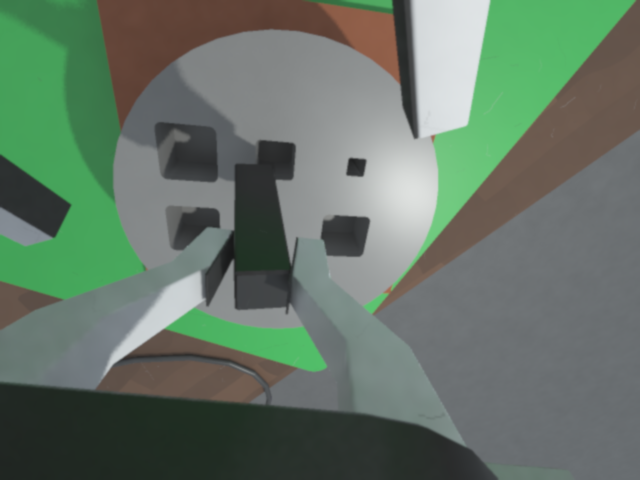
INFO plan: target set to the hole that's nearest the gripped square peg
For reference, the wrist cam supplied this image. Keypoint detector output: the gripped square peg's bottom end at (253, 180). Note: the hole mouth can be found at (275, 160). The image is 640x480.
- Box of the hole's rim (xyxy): [254, 139, 296, 181]
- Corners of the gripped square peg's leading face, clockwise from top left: (236, 164), (271, 165), (269, 194), (237, 194)
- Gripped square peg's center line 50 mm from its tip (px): (259, 251)
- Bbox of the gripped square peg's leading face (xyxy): [236, 164, 271, 194]
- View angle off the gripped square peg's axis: 29.3 degrees
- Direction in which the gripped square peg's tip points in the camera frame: [-0.19, -0.63, 0.75]
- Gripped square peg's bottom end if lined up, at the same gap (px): (275, 167)
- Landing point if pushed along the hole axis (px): (255, 173)
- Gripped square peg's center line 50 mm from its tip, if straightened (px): (244, 233)

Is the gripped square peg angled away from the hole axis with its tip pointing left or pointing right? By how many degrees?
Left, 6.5 degrees

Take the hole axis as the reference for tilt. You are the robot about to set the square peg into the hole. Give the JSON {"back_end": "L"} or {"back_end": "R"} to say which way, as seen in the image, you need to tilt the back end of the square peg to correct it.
{"back_end": "L"}

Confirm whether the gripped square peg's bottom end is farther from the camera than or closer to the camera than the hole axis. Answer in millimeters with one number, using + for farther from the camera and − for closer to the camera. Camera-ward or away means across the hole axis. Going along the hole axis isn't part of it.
7.5

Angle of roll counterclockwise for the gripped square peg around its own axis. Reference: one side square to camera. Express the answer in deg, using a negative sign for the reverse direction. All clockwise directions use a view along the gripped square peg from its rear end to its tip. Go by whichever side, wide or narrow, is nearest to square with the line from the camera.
-5.0

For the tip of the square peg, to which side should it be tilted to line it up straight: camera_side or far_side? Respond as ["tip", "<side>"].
["tip", "far_side"]
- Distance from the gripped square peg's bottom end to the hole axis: 11.7 mm
